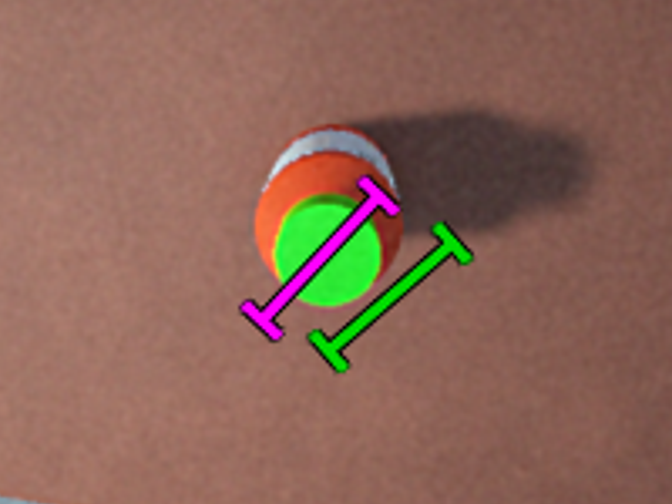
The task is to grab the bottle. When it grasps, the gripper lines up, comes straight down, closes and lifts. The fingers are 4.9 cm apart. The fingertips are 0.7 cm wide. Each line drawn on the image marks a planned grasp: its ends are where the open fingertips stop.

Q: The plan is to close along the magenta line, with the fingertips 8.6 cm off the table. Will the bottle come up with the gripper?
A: Yes
